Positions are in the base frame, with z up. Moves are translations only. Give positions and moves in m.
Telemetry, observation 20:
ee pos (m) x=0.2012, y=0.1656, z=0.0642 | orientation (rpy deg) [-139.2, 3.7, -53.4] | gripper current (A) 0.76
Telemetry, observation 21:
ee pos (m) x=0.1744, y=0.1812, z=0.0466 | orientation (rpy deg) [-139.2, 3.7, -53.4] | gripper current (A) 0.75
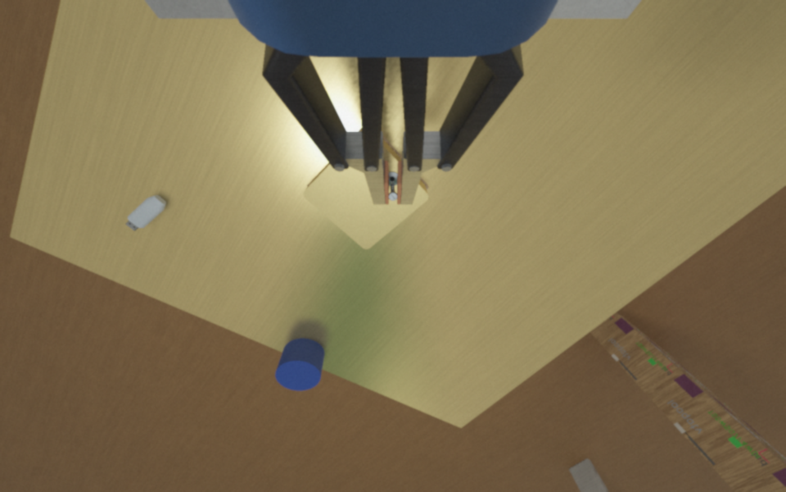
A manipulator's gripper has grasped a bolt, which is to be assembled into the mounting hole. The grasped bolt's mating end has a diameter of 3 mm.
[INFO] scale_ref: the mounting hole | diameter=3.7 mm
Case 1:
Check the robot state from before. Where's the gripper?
x=0.1744, y=0.1812, z=0.0466
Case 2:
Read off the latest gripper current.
0.75 A
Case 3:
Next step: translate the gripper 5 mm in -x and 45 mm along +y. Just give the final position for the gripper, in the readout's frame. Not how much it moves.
x=0.1694, y=0.2262, z=0.0466
